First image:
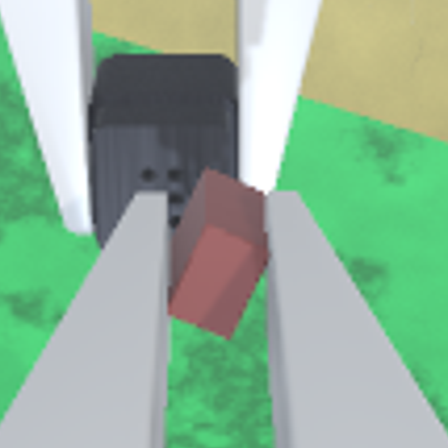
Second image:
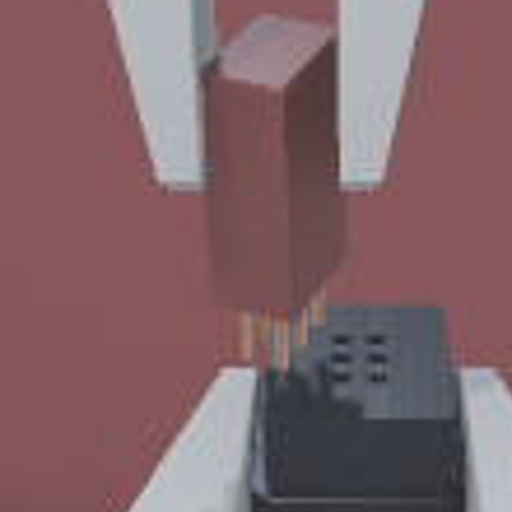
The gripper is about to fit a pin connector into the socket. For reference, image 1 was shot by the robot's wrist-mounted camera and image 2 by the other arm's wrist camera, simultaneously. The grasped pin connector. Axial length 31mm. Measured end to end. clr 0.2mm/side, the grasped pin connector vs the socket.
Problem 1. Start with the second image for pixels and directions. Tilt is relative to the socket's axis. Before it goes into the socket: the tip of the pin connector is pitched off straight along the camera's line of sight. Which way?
Away from the lens

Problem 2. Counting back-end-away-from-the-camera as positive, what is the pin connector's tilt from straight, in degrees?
-9 degrees

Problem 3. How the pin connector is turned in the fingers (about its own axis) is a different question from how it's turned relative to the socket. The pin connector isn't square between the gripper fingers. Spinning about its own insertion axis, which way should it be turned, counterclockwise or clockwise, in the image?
counterclockwise

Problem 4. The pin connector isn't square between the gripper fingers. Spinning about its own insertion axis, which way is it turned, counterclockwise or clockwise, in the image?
clockwise

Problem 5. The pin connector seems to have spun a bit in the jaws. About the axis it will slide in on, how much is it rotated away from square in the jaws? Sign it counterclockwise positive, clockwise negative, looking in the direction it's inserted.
-24°

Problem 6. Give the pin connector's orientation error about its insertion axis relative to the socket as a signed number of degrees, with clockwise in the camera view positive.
24°

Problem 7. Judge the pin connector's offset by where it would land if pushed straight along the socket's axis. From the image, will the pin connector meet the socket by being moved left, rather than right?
No

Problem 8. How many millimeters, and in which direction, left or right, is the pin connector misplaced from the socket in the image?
7.0 mm, left
